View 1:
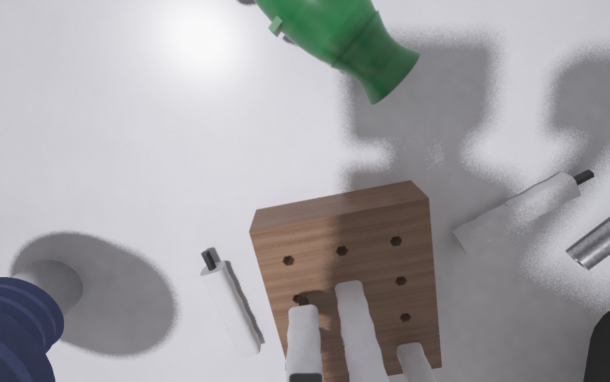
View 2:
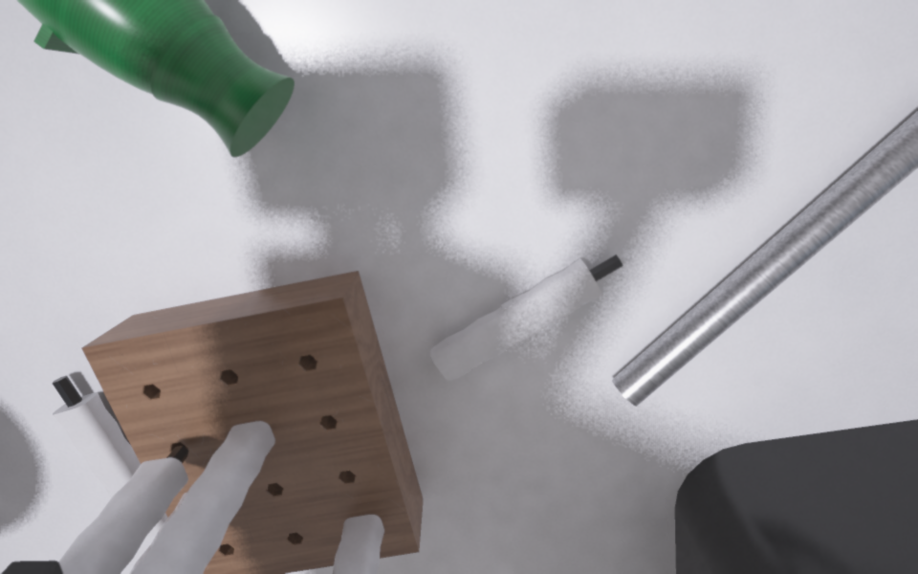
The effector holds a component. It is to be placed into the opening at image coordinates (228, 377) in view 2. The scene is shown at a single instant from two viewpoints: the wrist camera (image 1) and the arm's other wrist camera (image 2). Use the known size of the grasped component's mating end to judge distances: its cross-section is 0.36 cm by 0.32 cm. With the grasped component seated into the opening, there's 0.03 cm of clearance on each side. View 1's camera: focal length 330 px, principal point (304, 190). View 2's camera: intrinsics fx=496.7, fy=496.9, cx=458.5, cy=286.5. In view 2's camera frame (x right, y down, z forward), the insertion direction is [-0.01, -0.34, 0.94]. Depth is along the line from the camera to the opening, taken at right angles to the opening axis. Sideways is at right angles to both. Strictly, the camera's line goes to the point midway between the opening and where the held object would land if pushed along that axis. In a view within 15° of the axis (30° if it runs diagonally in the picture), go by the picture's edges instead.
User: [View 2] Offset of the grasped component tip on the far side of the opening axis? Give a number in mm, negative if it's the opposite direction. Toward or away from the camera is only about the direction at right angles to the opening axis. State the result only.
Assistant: +22.5
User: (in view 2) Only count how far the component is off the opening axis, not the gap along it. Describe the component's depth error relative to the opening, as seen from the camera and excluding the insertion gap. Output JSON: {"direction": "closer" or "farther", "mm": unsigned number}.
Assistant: {"direction": "farther", "mm": 22.5}
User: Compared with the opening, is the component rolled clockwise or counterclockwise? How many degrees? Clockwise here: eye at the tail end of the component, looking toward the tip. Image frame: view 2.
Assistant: Clockwise, 2°
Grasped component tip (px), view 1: (303, 300)
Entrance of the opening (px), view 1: (342, 251)
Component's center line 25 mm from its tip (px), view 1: (304, 358)
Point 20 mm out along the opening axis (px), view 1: (350, 287)
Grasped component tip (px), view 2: (181, 451)
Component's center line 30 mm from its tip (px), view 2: (94, 561)
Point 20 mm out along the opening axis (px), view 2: (183, 432)
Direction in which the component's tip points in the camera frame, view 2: [-0.01, -0.34, 0.94]
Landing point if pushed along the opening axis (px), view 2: (186, 445)
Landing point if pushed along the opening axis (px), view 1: (303, 296)
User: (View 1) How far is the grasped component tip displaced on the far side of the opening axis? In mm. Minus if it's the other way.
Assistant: +16.9
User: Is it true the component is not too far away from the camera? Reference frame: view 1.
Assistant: No
